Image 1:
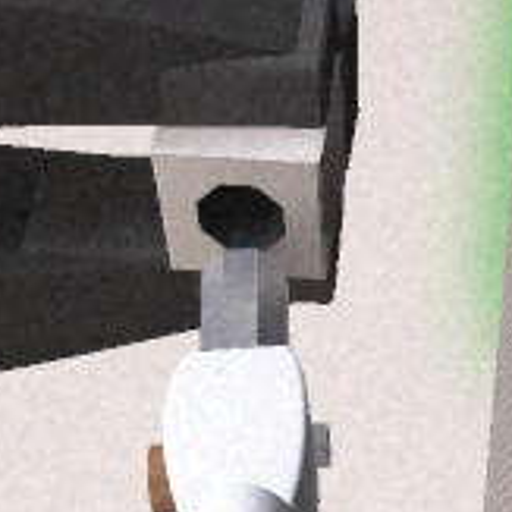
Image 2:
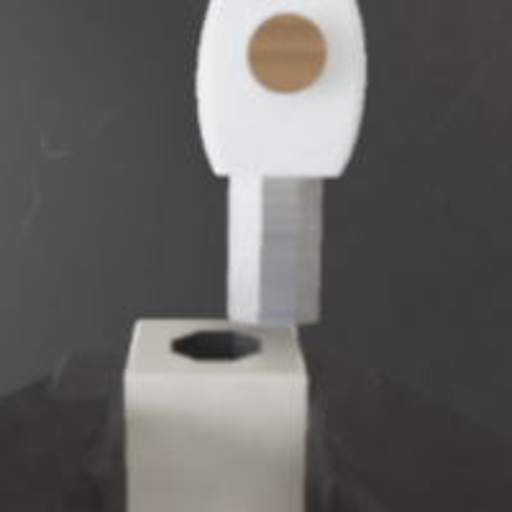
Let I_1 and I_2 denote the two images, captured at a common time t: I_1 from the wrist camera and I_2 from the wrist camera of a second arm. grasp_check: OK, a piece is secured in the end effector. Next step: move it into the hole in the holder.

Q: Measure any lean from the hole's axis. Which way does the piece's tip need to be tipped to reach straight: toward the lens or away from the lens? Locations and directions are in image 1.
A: Toward the lens, by 1.6°.

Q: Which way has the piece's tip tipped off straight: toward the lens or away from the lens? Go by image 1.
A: Away from the lens, by 1.6°.

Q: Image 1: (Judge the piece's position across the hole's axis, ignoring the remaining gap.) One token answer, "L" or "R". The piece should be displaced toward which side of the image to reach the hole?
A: L

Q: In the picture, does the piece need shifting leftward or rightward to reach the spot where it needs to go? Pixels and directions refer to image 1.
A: It needs shifting leftward.

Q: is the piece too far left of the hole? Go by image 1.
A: no

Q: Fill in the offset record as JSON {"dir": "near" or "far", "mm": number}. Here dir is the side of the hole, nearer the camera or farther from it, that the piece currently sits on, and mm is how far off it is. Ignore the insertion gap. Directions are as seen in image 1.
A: {"dir": "far", "mm": 5}

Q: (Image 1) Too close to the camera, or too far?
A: Too far.

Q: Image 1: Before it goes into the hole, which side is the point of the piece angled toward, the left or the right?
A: It's angled toward the left.

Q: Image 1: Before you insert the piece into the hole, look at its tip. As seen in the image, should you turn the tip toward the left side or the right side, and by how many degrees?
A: The right side, 9.5 degrees
